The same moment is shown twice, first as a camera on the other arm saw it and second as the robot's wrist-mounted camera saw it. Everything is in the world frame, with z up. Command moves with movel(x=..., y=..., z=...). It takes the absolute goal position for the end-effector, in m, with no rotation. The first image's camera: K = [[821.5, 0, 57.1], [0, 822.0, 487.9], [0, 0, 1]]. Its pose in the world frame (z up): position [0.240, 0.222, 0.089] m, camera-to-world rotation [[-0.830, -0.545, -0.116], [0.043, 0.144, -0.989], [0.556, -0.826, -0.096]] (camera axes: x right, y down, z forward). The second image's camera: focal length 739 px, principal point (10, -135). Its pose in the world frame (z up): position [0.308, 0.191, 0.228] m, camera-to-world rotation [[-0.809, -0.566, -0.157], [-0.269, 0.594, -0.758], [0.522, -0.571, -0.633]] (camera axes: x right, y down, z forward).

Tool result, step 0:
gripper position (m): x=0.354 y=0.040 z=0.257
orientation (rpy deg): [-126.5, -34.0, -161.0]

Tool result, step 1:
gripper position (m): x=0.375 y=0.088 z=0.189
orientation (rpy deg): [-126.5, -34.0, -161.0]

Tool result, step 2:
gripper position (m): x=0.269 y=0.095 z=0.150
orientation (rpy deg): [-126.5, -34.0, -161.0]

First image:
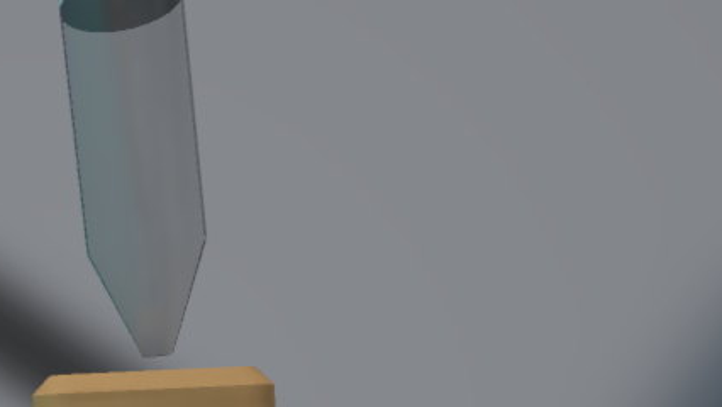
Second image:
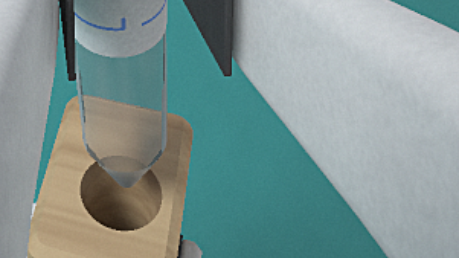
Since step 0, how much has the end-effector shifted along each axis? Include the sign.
x=-0.085 y=0.055 z=-0.107

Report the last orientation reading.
[-126.5, -34.0, -161.0]

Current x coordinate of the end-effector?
0.269 m

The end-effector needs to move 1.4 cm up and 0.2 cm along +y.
movel(x=0.269, y=0.097, z=0.164)
